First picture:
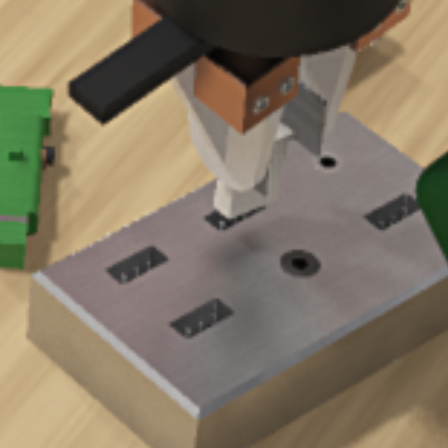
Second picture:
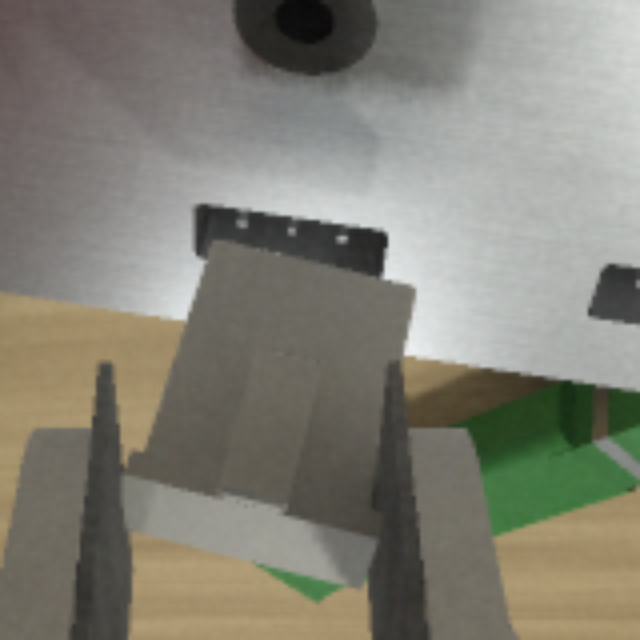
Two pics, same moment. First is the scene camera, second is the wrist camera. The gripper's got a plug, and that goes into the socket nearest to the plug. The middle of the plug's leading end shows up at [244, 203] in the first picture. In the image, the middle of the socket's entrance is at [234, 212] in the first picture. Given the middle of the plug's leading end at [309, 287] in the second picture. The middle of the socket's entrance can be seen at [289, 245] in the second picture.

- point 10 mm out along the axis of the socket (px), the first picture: [238, 183]
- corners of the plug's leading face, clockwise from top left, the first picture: [211, 205], [260, 185], [277, 200], [228, 220]
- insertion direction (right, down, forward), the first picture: [-0.01, 0.72, 0.69]
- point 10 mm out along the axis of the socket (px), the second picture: [268, 340]
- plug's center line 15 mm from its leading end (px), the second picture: [266, 450]
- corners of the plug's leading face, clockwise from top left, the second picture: [213, 234], [419, 284], [402, 338], [206, 290]
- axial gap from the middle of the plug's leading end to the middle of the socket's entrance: 8.4 mm
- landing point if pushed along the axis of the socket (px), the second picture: [325, 205]
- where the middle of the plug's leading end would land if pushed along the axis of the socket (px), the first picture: [241, 227]
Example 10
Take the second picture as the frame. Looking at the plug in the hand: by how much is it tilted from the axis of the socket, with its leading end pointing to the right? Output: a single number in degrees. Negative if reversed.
3
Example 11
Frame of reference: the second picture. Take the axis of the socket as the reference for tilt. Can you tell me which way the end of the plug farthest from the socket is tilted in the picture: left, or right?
Left
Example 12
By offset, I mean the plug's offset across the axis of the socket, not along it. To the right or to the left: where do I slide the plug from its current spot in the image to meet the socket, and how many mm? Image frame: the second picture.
To the left, 2.2 mm
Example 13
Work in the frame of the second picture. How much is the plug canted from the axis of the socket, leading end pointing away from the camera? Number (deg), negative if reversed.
0
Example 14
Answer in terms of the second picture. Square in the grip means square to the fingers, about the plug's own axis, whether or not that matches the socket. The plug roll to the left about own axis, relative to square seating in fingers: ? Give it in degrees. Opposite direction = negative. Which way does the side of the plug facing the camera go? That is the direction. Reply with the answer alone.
-6
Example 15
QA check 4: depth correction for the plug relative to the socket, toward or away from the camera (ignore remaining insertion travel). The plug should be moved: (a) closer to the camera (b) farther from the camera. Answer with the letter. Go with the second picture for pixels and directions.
b
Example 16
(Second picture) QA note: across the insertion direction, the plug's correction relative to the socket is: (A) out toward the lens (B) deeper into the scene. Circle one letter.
B
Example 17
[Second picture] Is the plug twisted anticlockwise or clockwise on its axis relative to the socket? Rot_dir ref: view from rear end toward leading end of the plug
clockwise
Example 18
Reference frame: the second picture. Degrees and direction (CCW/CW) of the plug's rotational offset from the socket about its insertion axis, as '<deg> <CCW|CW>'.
5 CW
